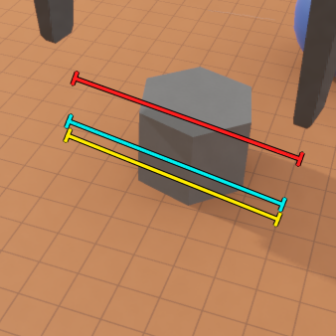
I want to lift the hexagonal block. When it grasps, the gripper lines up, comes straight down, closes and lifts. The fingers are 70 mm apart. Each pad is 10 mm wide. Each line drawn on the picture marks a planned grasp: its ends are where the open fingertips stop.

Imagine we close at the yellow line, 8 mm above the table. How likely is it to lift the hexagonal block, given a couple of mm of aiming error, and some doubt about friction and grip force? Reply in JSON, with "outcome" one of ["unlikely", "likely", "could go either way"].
{"outcome": "unlikely"}
